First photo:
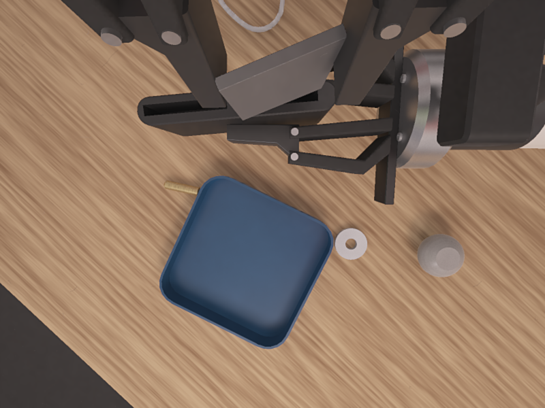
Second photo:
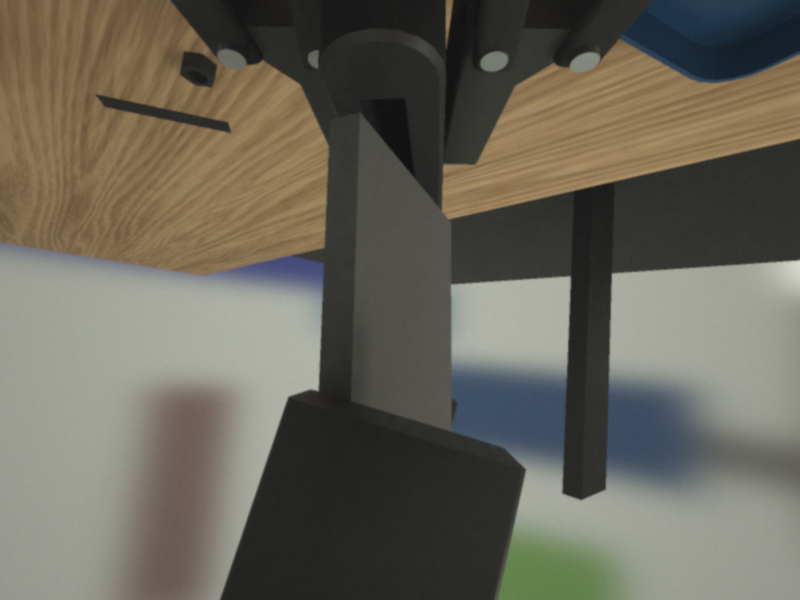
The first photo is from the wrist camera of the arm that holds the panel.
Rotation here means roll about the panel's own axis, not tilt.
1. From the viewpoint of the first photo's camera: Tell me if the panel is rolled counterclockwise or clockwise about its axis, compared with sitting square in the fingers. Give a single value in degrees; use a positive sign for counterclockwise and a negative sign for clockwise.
21
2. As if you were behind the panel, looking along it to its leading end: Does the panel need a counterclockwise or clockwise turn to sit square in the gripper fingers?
Clockwise
